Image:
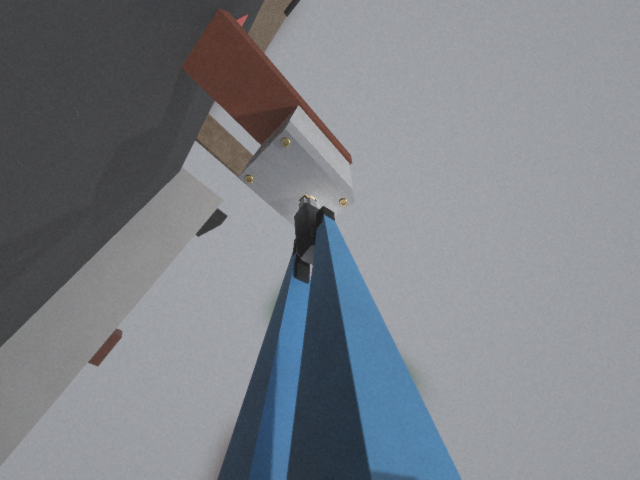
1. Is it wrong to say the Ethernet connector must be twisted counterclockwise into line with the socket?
Yes
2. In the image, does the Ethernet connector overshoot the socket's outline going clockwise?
No.
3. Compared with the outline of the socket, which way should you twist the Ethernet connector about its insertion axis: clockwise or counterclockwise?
Twist it clockwise.
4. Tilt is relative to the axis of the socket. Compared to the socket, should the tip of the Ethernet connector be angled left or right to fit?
Right.
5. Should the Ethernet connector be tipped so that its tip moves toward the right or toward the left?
Its tip should move toward the right.
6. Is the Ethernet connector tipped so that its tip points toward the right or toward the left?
Its tip points toward the left.
